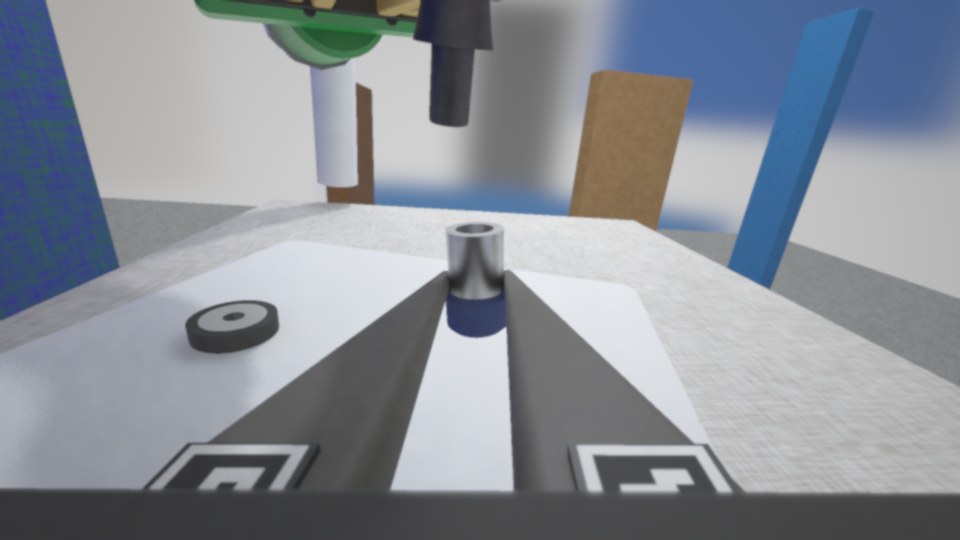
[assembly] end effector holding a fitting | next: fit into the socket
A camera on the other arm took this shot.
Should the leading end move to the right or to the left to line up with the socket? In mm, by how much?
right, 6.1 mm
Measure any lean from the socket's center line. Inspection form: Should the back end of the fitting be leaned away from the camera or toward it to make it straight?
The back end should be leaned 12° away from the camera.
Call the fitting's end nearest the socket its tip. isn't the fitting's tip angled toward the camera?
no
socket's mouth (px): [474, 228]
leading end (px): [448, 122]
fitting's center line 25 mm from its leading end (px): [455, 15]
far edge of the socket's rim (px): [473, 223]
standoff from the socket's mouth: 30.8 mm
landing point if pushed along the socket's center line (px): [454, 229]
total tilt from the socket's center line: 14°
